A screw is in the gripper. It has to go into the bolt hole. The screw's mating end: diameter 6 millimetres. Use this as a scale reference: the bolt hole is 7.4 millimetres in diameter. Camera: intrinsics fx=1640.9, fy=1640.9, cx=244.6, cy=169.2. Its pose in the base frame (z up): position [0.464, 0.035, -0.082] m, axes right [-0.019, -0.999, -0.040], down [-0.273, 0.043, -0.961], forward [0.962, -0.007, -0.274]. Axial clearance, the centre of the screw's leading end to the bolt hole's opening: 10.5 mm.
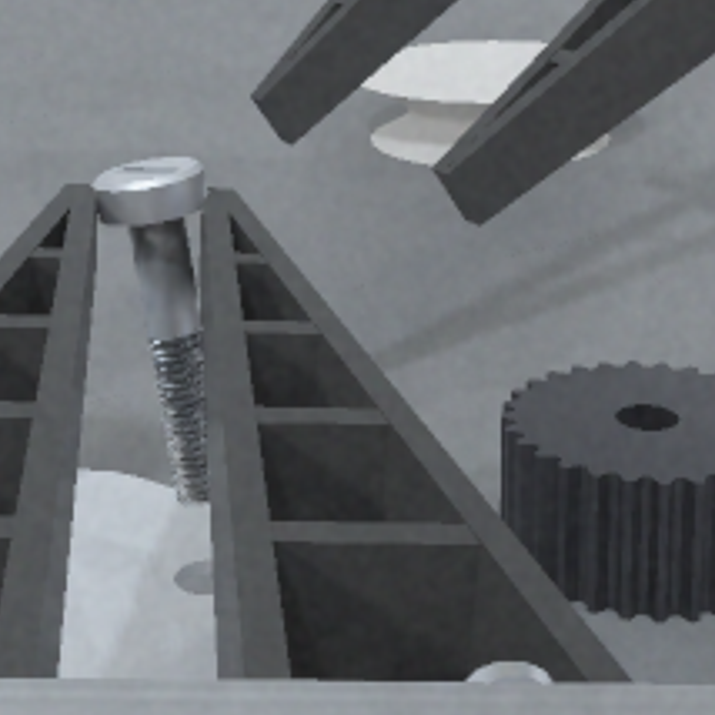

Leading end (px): (204, 495)
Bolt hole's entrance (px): (208, 577)
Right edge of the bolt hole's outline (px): (241, 575)
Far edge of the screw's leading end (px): (203, 484)
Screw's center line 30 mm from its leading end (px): (156, 223)
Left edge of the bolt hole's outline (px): (174, 579)
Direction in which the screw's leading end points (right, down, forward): [0.16, 0.96, 0.21]
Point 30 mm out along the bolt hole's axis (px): (194, 317)
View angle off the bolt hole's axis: 60 degrees
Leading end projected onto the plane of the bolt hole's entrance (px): (208, 584)
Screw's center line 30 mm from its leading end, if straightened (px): (190, 224)
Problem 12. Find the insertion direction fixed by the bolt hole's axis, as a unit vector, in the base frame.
[0.00, 0.00, -1.00]
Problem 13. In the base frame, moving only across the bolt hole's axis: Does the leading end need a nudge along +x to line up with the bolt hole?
Yes
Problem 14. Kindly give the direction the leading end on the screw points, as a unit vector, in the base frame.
[-0.06, -0.12, -0.99]
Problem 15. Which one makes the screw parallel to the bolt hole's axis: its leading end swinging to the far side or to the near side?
Far side
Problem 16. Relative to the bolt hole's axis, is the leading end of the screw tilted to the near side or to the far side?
Near side
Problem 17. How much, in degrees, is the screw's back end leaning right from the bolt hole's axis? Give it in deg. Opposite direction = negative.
-7
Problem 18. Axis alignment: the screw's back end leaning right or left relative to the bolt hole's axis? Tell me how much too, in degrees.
Left, 7 degrees
